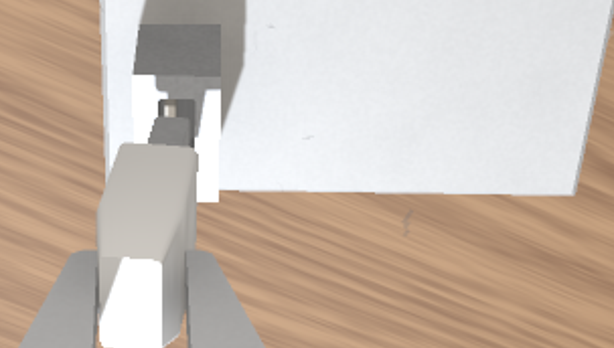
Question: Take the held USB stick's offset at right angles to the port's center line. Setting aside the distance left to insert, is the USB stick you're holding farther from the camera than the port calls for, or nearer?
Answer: Nearer
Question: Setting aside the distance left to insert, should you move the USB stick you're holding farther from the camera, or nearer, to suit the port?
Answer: Farther
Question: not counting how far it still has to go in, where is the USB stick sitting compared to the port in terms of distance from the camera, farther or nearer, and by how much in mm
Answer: nearer, 1.0 mm
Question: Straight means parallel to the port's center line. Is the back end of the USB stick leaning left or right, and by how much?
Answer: Left, 6°
